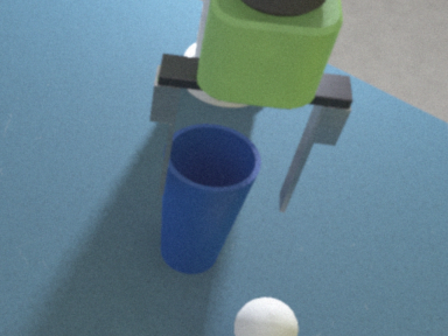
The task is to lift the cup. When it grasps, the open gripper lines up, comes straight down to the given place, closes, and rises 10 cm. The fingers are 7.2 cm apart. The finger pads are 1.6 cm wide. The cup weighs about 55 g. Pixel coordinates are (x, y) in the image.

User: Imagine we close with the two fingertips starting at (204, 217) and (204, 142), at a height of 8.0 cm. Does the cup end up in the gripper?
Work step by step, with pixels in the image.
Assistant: Way in: clear.
The fingers overlap it by 2.1 cm from their tips.
Width at the pads: 6.2 cm
Once gripped, the pads press on it head-on.
Weight: about 55 g
Center of mass: (199, 209), 0.2 cm horizontally from the middle of where it's gripped
The pads can hold that.
Answer: Yes
